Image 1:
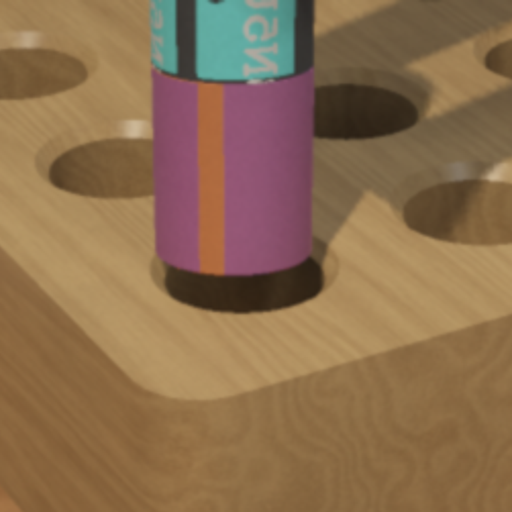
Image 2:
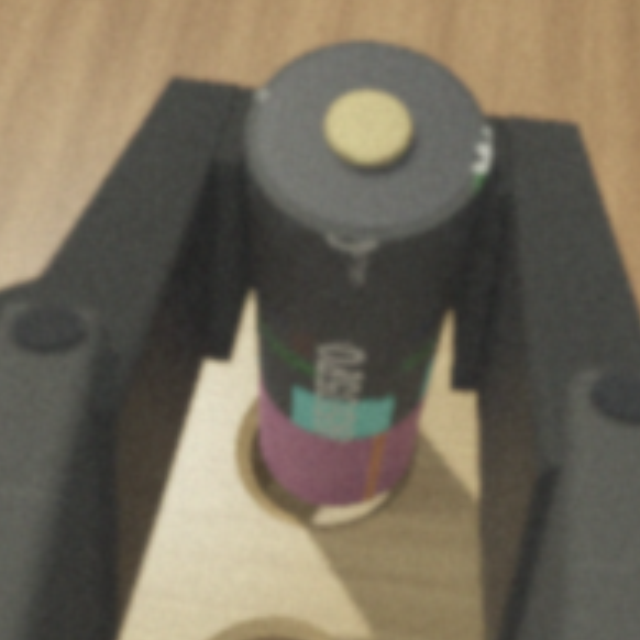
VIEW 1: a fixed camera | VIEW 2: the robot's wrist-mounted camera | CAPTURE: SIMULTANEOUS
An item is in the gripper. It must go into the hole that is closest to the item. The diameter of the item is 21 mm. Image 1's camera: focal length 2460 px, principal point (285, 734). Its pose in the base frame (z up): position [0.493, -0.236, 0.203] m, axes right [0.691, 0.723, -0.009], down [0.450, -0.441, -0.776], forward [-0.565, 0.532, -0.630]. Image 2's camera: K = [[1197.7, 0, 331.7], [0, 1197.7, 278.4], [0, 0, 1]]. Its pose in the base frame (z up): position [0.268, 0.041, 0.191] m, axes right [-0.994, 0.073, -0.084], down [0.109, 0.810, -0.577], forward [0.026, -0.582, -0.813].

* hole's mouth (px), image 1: (244, 266)
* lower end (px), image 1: (233, 251)
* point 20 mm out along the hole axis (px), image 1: (241, 127)
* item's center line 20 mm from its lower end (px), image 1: (232, 102)
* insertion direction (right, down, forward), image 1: [0.01, 0.78, 0.63]
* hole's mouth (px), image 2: (325, 443)
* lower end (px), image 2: (337, 434)
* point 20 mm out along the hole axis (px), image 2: (311, 368)
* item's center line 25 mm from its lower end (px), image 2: (345, 356)
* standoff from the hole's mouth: 1.7 mm
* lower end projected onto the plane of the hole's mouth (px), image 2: (338, 440)
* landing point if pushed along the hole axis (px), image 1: (233, 262)
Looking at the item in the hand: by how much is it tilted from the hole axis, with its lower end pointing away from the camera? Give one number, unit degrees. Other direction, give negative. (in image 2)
8
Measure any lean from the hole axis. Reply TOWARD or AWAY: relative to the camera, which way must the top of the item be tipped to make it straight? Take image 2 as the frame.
AWAY
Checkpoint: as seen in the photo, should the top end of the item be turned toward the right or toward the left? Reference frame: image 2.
left
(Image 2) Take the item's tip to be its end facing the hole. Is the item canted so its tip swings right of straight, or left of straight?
Left
